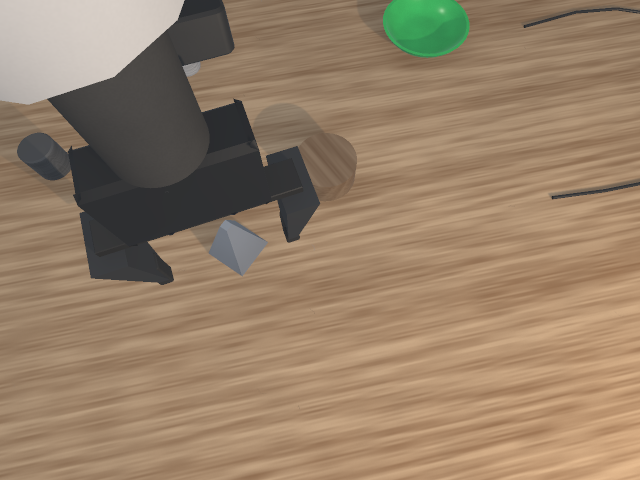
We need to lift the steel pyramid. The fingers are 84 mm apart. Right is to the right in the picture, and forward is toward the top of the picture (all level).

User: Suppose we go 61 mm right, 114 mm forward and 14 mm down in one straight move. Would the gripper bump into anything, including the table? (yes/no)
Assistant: no
